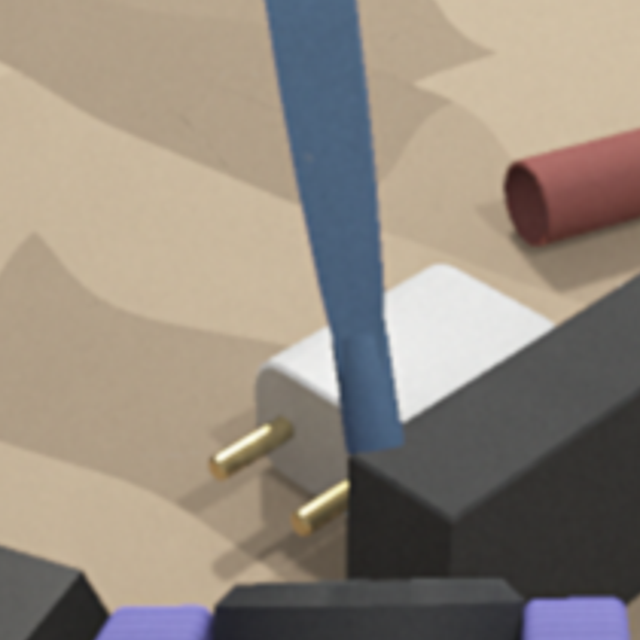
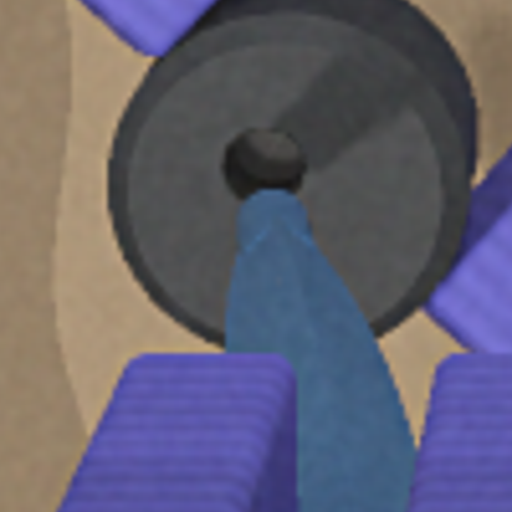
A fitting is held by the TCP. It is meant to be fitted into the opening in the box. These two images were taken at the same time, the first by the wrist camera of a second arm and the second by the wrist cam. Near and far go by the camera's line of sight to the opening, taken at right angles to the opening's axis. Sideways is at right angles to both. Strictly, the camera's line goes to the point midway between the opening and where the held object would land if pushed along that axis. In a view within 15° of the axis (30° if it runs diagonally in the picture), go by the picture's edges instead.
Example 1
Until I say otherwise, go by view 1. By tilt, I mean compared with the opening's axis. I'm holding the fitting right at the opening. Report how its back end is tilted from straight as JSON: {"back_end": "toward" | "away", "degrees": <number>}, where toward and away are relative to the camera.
{"back_end": "toward", "degrees": 7}
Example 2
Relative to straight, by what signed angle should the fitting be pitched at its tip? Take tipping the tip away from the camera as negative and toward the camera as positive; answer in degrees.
+7°
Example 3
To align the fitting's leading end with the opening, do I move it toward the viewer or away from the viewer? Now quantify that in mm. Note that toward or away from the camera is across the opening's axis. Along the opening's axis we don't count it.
away, 0.5 mm
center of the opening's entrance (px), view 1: (398, 581)
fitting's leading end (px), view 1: (375, 449)
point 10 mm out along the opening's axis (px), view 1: (398, 455)
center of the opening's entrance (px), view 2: (263, 168)
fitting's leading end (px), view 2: (271, 223)
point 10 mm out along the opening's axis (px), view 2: (245, 209)
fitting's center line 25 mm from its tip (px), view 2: (300, 344)
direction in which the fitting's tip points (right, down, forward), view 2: [-0.20, -0.18, 0.96]
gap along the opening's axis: 10.5 mm
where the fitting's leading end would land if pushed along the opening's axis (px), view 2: (288, 179)
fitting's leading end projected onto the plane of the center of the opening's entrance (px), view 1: (376, 581)
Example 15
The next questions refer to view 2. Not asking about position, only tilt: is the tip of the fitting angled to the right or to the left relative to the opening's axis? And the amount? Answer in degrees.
left, 9°
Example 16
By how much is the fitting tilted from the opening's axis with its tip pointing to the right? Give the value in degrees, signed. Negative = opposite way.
-9
